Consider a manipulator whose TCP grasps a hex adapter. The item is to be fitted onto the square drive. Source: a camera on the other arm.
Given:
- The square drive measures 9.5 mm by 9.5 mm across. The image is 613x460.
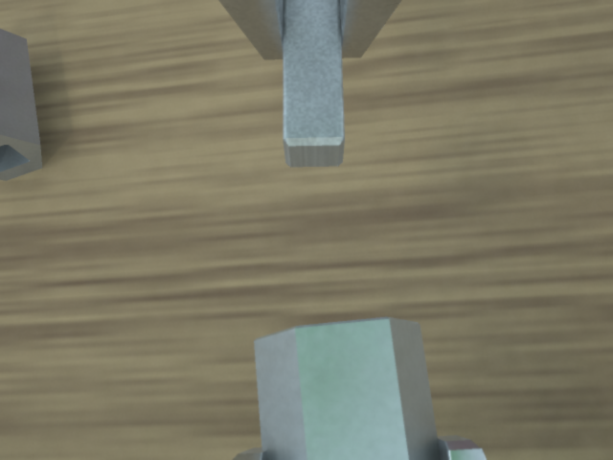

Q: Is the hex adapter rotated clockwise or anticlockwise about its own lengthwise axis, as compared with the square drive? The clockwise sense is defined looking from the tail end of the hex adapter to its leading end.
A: anticlockwise
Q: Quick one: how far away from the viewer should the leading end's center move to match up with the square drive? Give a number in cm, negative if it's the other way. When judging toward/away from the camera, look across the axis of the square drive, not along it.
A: 0.7
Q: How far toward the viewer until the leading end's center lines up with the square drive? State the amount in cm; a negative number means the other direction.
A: -0.7
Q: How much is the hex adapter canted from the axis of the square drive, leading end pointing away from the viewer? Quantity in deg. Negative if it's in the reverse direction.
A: -3
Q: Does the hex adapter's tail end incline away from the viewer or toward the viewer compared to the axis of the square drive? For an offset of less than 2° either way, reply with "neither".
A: away
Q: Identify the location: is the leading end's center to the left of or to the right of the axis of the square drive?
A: right
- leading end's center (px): [337, 330]
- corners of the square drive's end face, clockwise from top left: [287, 145], [340, 144], [338, 166], [290, 167]
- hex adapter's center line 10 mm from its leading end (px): [346, 409]
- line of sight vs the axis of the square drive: 64°
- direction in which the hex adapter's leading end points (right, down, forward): [-0.10, -0.96, 0.27]
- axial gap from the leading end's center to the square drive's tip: 2.9 cm
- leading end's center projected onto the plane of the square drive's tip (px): [331, 134]
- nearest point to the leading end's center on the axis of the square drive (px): [317, 338]
